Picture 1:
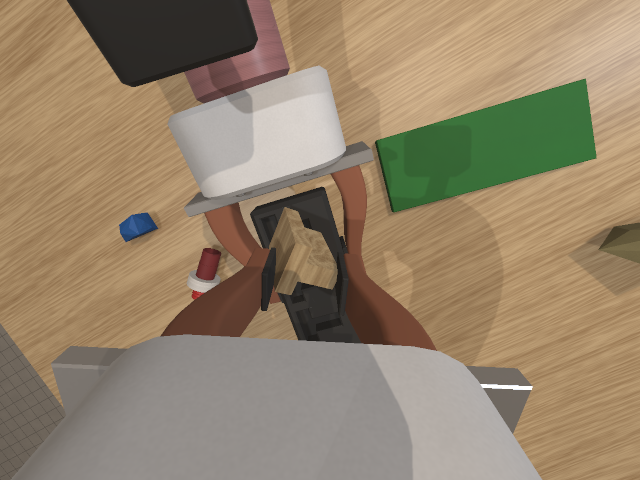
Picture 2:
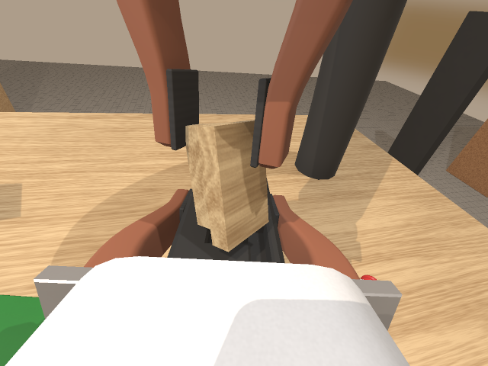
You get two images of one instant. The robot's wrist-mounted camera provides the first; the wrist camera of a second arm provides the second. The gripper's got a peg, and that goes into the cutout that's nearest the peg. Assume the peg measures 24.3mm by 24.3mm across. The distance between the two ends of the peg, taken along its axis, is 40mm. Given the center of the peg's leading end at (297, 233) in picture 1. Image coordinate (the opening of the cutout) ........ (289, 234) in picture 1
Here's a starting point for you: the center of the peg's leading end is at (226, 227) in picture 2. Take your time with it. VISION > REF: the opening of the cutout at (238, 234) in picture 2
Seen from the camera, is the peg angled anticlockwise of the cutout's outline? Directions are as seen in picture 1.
No
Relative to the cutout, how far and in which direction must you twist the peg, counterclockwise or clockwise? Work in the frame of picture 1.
Twist it 40° counterclockwise.
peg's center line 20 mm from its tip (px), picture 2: (221, 179)
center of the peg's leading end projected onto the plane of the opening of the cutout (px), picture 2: (226, 233)
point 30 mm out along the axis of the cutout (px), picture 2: (245, 168)
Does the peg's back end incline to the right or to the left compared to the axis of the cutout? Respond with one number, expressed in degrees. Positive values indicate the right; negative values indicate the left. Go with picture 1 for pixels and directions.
14
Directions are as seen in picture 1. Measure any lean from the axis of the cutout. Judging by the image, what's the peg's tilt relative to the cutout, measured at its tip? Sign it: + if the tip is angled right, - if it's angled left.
-14°
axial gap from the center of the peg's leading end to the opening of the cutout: 3.5 mm
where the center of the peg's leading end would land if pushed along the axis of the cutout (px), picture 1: (298, 231)
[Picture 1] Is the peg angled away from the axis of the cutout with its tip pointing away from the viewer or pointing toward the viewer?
toward
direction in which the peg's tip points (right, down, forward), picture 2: [0.08, 0.95, 0.29]
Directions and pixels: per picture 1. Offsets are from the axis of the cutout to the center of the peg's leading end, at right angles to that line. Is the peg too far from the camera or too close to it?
Too close to the camera, by 2.8 mm.
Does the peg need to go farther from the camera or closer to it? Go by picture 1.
Farther from the camera, by 2.8 mm.
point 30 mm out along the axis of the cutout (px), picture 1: (282, 253)
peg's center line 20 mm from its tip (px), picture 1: (303, 251)
